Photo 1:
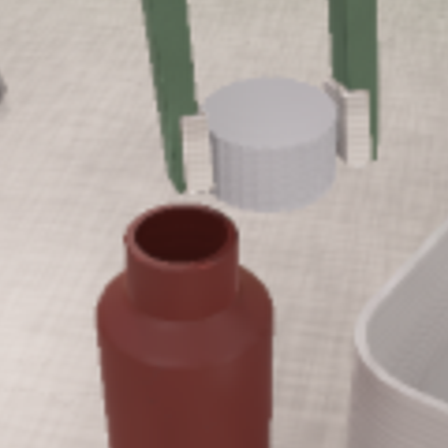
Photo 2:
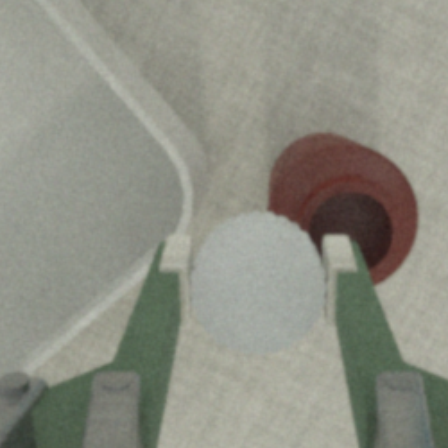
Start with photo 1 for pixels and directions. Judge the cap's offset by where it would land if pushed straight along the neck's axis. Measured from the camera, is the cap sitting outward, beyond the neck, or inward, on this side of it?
Outward
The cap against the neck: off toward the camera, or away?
away
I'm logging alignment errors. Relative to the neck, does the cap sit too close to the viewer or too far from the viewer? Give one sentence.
It sits too far from the viewer.
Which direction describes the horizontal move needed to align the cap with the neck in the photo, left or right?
Left
